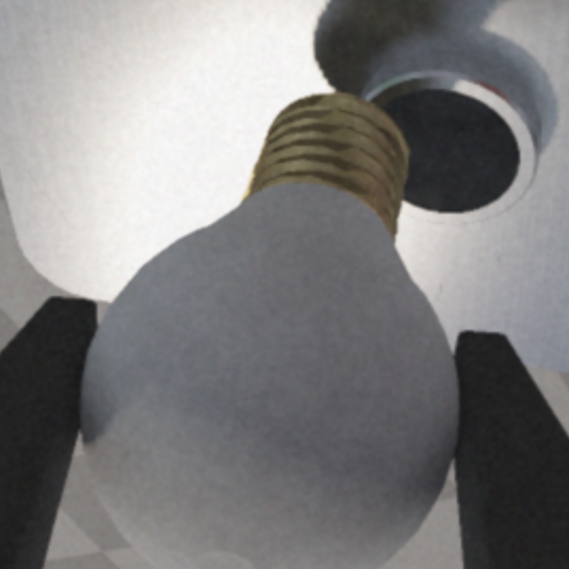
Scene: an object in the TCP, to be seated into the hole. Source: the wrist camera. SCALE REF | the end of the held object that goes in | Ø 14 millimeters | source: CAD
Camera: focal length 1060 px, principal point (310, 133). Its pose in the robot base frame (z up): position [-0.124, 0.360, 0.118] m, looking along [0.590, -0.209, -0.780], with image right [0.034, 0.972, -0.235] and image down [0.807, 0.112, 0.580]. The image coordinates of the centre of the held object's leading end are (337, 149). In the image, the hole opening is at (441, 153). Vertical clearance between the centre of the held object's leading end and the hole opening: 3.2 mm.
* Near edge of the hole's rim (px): (462, 92)
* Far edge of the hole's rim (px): (422, 209)
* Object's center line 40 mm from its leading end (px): (239, 518)
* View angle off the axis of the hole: 38°
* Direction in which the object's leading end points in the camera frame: [0.18, -0.58, 0.79]
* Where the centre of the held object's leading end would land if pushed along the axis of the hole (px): (344, 129)

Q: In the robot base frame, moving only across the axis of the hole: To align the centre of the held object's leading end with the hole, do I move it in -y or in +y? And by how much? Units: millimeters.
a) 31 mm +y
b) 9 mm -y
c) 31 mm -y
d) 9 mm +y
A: d

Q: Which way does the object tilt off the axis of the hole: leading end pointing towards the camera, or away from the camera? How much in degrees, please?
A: Away, 1°

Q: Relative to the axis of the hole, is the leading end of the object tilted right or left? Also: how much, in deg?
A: Left, 3°

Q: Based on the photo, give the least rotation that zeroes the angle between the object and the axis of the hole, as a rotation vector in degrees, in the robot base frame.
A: [3, 0, 0]

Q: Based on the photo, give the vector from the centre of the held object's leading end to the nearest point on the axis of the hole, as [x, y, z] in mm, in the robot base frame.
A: [1.6, 9.5, 0.0]

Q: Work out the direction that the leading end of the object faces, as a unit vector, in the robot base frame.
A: [0.01, -0.06, -1.00]
